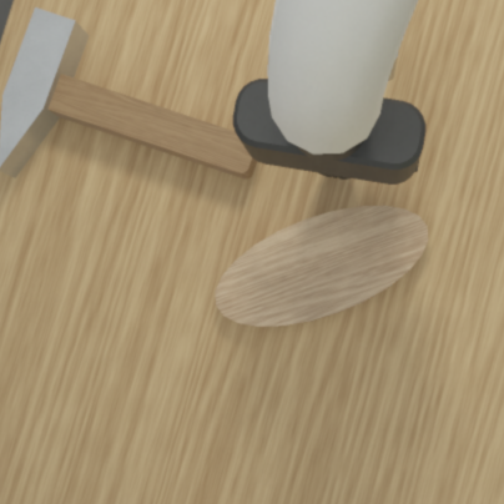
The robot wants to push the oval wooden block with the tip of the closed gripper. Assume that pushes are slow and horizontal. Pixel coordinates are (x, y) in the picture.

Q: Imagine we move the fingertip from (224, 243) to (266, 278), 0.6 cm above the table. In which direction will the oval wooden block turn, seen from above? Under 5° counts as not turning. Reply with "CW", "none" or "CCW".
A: CCW
